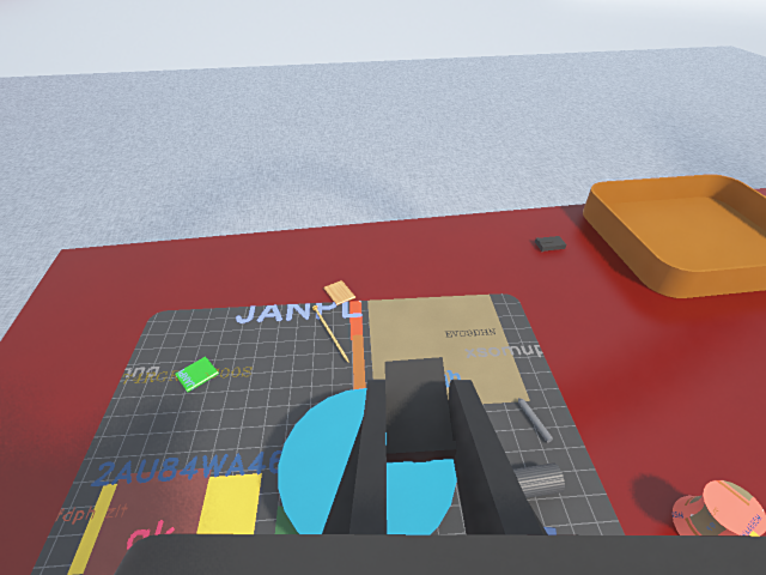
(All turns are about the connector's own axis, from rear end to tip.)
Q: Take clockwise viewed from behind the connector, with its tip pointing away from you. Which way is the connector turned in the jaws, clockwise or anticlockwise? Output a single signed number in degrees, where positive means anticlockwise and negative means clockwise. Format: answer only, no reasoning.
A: 7
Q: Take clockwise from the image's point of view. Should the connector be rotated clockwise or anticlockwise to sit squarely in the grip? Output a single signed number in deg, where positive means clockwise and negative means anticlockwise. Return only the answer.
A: 7
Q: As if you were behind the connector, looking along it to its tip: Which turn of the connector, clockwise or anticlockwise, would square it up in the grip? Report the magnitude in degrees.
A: 7 degrees clockwise
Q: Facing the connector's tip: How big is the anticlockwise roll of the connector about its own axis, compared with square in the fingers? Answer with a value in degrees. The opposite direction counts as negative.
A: -7
